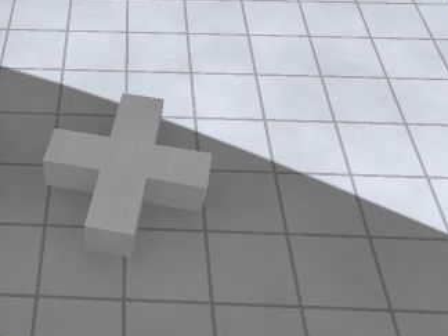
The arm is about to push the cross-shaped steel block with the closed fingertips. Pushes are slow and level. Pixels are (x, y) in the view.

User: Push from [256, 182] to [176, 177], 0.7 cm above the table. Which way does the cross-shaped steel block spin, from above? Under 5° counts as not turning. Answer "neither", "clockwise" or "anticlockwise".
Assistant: neither
